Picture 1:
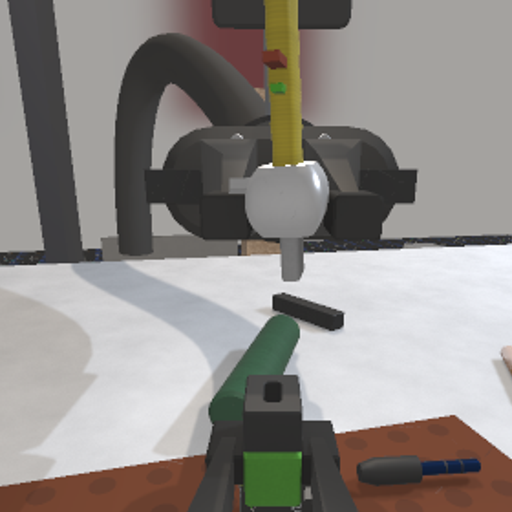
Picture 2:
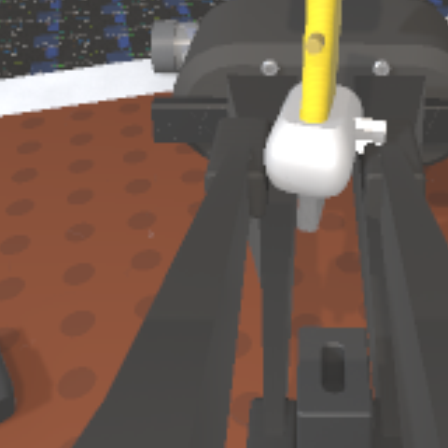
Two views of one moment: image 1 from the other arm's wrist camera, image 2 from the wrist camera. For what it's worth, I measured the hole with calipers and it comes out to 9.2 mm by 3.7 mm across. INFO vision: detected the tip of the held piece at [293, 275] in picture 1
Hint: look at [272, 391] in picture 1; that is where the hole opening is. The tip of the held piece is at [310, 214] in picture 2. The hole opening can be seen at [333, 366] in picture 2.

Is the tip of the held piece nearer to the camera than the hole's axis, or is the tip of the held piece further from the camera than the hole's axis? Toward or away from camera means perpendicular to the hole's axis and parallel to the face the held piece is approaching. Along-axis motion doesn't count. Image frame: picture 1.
nearer
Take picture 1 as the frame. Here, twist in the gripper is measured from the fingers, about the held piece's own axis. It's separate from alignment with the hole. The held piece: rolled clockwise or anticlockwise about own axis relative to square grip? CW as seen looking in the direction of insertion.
clockwise
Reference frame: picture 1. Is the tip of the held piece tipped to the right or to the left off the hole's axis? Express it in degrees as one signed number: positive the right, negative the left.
3
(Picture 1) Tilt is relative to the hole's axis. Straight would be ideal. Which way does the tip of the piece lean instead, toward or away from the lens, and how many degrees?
Away from the lens, 2°
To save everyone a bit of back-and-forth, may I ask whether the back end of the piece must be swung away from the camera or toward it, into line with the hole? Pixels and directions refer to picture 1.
Away
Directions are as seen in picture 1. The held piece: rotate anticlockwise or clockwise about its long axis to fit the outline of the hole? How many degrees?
anticlockwise, 10°
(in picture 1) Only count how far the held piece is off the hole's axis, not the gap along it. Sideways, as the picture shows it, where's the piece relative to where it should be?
Too far right
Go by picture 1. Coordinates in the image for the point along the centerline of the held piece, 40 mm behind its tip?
[282, 22]
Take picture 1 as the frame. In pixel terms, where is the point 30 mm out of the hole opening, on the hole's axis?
[272, 250]
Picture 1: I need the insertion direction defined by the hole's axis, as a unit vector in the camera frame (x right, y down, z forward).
[0.00, 0.94, 0.34]
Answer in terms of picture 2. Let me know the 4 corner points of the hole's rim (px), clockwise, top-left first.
[322, 344], [344, 344], [346, 391], [322, 391]
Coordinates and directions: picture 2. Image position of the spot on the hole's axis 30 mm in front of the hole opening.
[336, 212]
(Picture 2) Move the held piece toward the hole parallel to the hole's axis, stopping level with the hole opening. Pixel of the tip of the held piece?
[310, 345]
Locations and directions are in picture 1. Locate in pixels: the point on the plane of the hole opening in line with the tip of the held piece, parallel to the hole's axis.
[291, 401]
